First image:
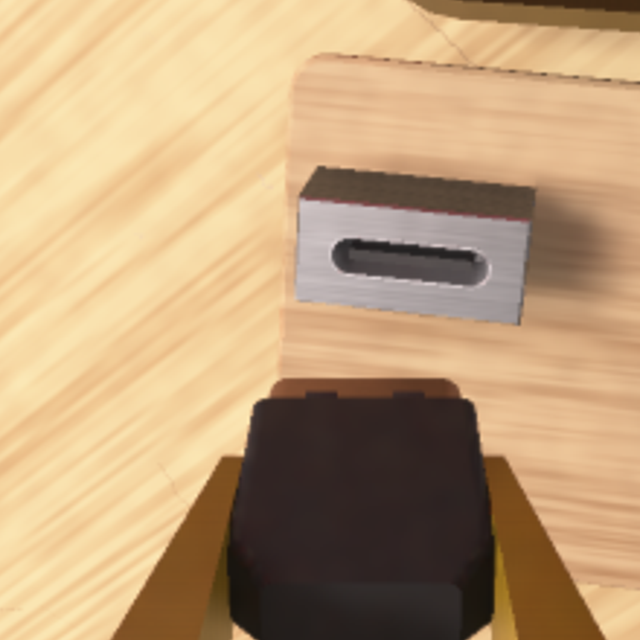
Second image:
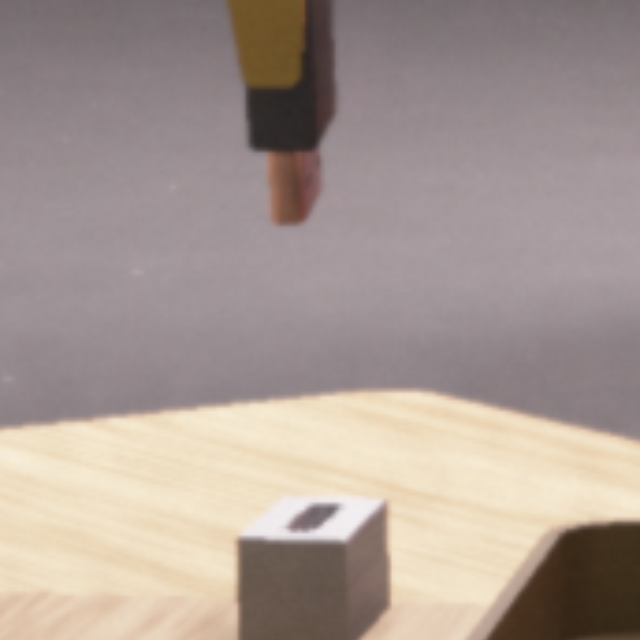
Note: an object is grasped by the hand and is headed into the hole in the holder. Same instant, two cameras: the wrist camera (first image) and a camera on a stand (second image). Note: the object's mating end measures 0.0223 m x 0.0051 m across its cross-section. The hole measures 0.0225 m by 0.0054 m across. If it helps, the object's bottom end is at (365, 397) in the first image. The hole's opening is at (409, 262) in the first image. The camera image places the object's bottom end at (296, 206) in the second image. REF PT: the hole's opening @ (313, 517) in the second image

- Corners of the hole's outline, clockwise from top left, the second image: (279, 530), (310, 503), (346, 504), (316, 531)

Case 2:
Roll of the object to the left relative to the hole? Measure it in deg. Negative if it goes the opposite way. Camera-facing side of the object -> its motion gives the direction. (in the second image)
-4
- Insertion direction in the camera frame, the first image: [0.13, -0.40, 0.90]
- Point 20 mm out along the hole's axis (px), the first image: (392, 311)
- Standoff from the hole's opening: 45 mm
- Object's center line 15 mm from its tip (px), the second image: (291, 103)
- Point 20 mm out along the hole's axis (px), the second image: (310, 381)

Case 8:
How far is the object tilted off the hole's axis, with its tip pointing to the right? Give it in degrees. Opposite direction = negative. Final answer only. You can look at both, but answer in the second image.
1
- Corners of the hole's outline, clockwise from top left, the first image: (333, 236), (489, 252), (485, 288), (332, 271)
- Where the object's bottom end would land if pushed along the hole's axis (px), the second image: (305, 517)
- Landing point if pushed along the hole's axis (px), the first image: (409, 270)

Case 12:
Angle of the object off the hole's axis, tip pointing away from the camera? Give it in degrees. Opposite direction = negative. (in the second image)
8

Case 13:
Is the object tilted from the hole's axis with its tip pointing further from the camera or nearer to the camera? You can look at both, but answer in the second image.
Further
